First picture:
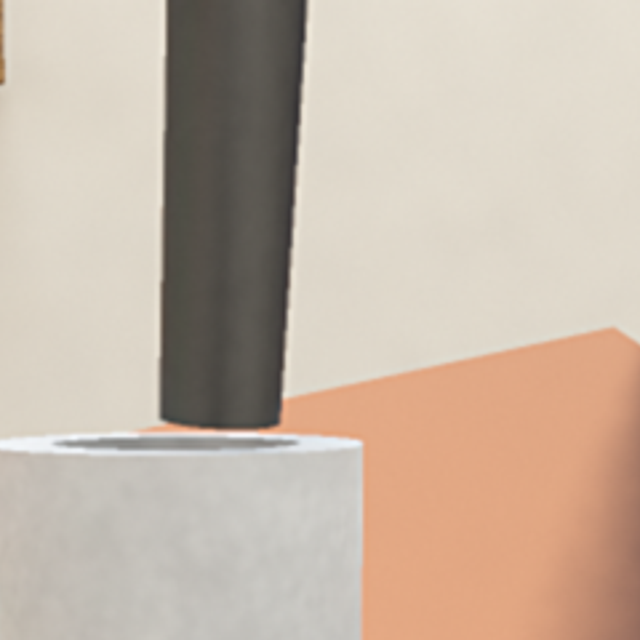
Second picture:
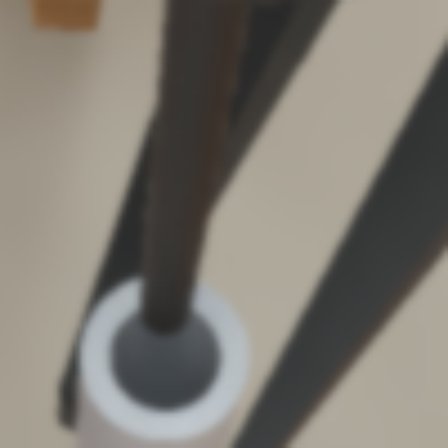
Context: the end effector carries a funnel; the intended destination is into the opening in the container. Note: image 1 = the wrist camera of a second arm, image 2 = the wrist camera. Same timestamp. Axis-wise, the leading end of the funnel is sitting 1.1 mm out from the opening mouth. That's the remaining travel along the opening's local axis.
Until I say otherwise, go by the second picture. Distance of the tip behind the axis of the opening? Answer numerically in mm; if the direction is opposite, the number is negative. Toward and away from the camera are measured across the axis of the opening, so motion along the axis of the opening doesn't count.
3.9
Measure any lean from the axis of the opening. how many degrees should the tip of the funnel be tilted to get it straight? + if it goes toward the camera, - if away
-7°
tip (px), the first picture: (219, 420)
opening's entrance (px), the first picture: (176, 442)
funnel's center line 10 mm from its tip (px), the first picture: (230, 156)
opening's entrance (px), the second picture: (165, 357)
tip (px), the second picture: (164, 311)
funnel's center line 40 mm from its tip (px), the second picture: (202, 43)
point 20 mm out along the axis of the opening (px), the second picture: (180, 274)
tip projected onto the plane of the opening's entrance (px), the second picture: (163, 315)
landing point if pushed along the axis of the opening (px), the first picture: (220, 447)
